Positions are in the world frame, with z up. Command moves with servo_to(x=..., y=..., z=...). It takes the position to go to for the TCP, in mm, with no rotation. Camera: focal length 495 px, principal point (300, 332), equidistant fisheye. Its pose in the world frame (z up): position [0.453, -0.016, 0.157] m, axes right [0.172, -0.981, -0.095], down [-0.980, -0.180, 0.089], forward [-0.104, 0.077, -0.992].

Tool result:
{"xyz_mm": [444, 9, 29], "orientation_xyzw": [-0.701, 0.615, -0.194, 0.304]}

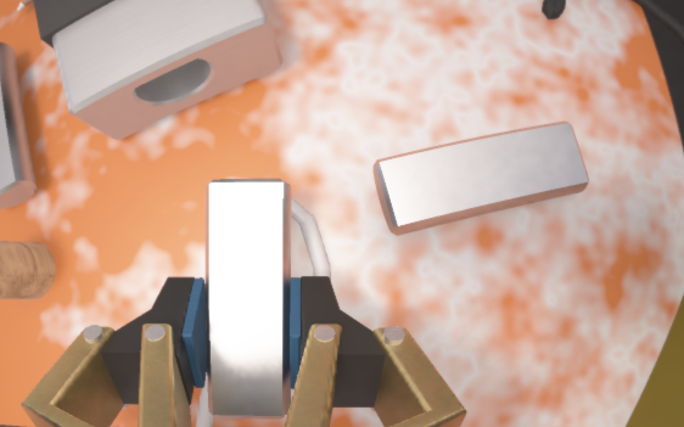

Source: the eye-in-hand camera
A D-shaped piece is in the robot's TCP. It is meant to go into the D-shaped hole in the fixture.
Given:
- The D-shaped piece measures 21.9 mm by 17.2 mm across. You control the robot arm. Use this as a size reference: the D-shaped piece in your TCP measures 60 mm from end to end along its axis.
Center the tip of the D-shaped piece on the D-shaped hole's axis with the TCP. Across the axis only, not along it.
servo_to(x=439, y=18, z=26)
